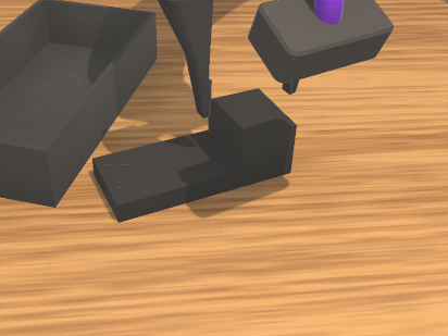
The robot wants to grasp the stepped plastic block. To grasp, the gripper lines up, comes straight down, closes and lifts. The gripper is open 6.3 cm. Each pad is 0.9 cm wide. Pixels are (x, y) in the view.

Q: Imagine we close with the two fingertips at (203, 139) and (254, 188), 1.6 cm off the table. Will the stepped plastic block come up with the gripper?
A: No.
